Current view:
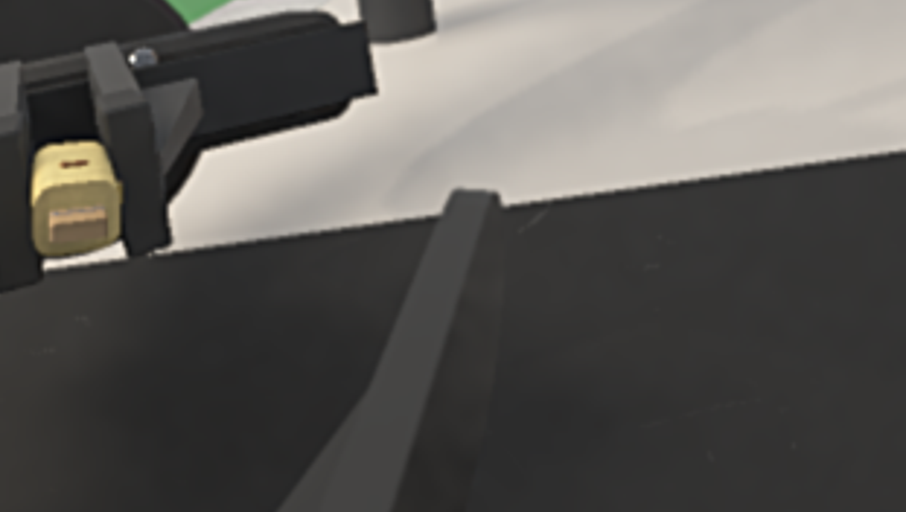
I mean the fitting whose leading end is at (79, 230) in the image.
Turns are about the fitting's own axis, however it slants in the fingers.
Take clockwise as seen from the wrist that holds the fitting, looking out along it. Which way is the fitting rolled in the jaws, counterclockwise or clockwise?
Counterclockwise

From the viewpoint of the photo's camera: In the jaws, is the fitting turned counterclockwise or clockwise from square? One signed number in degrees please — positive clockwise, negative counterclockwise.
8
